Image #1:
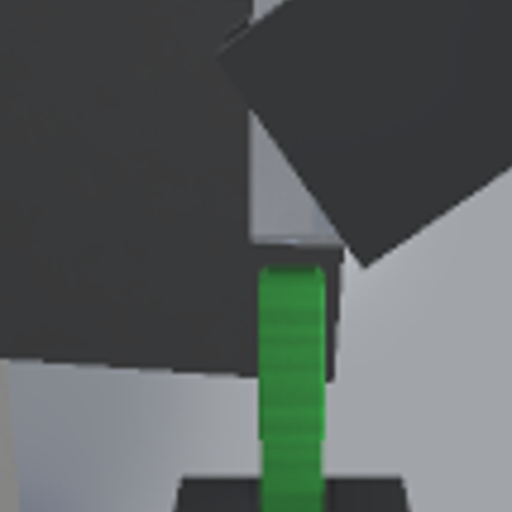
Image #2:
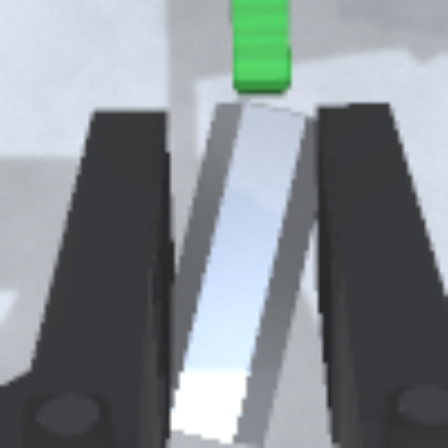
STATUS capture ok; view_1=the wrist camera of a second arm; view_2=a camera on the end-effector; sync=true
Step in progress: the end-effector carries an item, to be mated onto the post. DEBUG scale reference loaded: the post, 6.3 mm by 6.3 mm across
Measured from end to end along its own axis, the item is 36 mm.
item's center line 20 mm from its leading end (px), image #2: [234, 293]
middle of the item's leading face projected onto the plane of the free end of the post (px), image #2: [274, 89]
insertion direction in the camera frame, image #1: [0.00, 0.93, 0.37]
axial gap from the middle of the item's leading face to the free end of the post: 2.9 mm
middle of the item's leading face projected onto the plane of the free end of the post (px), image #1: [312, 272]

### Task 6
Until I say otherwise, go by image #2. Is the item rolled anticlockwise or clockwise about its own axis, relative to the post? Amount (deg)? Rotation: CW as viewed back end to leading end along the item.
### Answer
30 degrees clockwise
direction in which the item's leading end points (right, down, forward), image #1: [-0.01, 0.99, 0.13]

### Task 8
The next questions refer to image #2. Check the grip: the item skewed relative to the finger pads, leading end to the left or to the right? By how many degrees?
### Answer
14 degrees right
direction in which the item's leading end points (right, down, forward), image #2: [0.22, -0.97, 0.10]

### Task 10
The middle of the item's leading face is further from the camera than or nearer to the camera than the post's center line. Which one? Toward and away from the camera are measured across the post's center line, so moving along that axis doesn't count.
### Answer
nearer

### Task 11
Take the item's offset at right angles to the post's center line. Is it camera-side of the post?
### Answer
Yes.

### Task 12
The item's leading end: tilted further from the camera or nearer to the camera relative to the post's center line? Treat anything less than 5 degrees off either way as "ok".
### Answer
ok
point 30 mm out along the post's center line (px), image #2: [269, 363]
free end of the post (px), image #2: [262, 93]
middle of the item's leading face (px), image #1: [312, 241]
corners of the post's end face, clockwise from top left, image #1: [264, 264], [318, 264], [319, 274], [264, 274]

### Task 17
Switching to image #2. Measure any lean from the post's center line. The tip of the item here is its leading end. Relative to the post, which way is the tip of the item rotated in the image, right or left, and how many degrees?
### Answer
Right, 14 degrees

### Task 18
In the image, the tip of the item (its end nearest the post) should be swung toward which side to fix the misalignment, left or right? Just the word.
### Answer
left
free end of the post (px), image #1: [291, 269]
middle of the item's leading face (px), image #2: [275, 116]
